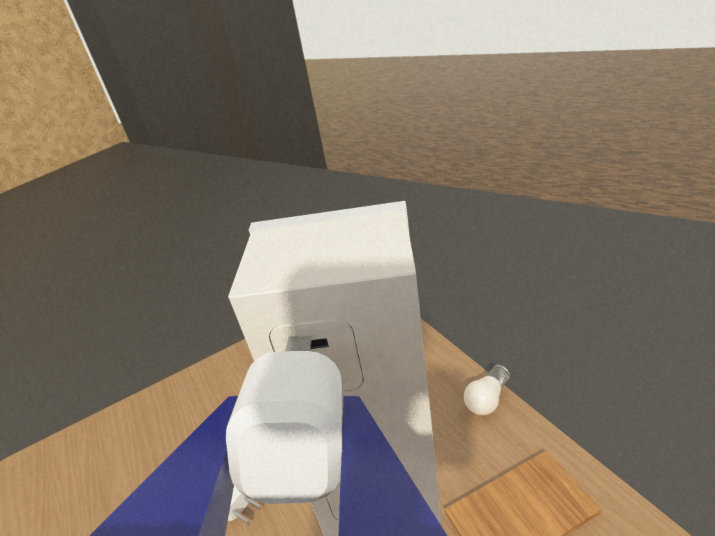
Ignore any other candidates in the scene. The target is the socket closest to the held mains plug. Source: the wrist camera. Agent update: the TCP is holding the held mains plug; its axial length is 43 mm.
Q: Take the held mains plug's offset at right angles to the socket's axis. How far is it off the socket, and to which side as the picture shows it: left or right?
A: 5 mm to the left
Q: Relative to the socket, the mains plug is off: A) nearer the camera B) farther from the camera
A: A
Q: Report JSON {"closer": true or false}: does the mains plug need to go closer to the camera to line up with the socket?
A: {"closer": false}
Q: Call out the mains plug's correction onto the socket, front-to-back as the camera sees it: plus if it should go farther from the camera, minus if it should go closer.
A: +2 mm
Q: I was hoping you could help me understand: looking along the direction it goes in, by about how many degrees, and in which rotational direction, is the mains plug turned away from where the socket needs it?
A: 9.0° clockwise
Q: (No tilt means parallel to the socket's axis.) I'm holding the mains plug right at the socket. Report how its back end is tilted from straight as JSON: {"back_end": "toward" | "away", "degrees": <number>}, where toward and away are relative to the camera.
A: {"back_end": "toward", "degrees": 17.1}
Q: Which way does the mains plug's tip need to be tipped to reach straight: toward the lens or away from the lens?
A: Toward the lens, by 17.1°.
